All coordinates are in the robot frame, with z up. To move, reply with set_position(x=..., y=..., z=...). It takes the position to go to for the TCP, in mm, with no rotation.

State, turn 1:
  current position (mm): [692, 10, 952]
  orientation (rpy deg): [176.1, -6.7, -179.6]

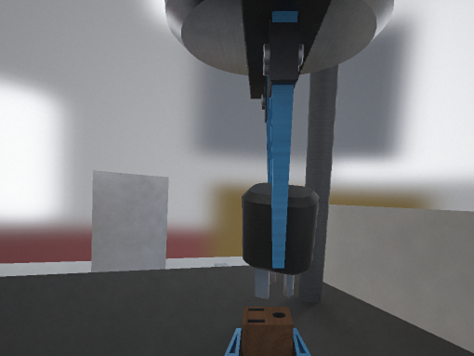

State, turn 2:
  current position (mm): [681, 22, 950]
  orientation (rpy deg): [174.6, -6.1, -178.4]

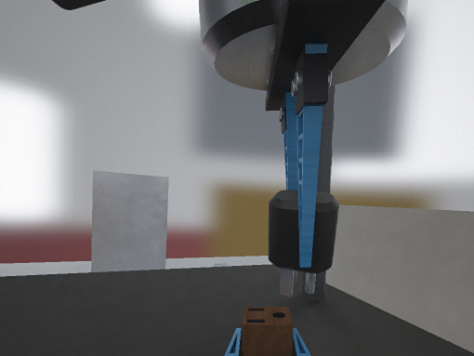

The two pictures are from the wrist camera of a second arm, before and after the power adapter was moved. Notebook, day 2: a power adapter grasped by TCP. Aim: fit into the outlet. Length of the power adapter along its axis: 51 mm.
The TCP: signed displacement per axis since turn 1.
[-11, 12, -2]
